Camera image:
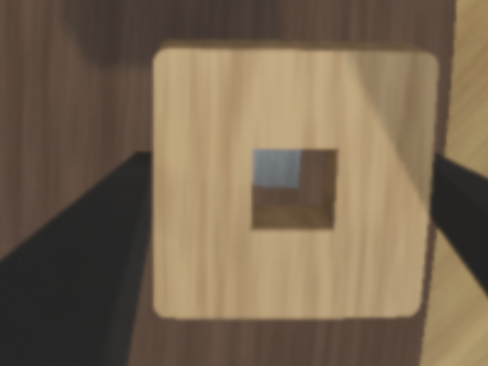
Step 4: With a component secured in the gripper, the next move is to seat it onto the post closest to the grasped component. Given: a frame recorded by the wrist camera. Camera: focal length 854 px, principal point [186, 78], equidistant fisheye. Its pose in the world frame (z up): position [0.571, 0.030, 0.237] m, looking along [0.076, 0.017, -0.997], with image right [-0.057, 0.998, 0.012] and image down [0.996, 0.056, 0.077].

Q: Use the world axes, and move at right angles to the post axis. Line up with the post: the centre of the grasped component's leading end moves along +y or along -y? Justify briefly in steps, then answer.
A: Move right ≈ -2.1 mm, along [-0.06, 1.00, 0.00]
Move toward the bottom of the picture ≈ -1.0 mm, along [1.00, 0.06, 0.00]
y: -2.1 × 1.0 + -1.0 × 0.06 = -2.2 mm
Answer: -y
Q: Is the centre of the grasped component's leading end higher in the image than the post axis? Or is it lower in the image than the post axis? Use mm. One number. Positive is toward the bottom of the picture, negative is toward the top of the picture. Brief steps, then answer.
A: Leading end at [286, 168], post at [271, 157]
Gap along the axis ≈ 5.8 mm
Pushed straight on, it lands at [282, 162]
Its miss has a component of 5.3 px toward the bottom of the picture
Scale that way ≈ 5.22 px/mm
Offset = 5.3 / 5.22 = 1.0 mm
Answer: 1.0
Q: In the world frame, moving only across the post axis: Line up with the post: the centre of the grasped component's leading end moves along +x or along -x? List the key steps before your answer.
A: Move right ≈ -2.1 mm, along [-0.06, 1.00, 0.00]
Move toward the bottom of the picture ≈ -1.0 mm, along [1.00, 0.06, 0.00]
x: -2.1 × -0.06 + -1.0 × 1.0 = -0.9 mm
Answer: -x
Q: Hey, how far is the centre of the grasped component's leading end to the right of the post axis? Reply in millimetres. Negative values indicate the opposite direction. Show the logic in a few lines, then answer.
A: Leading end at [286, 168], post at [271, 157]
Gap along the axis ≈ 5.8 mm
Pushed straight on, it lands at [282, 162]
Its miss has a component of 11.2 px right
Scale that way ≈ 5.26 px/mm
Offset = 11.2 / 5.26 = 2.1 mm
Answer: 2.1
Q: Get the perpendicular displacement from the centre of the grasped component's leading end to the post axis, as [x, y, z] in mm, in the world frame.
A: [-0.9, -2.2, 0.0]
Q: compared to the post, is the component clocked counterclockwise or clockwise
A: counterclockwise
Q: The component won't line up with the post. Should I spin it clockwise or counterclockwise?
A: Spin it 3° clockwise.
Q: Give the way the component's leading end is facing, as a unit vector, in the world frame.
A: [-0.08, 0.03, -1.00]
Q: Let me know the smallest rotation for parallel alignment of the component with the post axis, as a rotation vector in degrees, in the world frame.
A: [-2, -4, 0]
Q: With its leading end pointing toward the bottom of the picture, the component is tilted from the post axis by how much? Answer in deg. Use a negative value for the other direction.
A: -4
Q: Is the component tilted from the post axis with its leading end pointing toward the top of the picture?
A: Yes
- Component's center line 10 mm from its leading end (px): [291, 183]
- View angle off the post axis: 12 degrees
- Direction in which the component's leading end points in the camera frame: [0.02, -0.15, 0.99]
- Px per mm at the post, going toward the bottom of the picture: 5.2
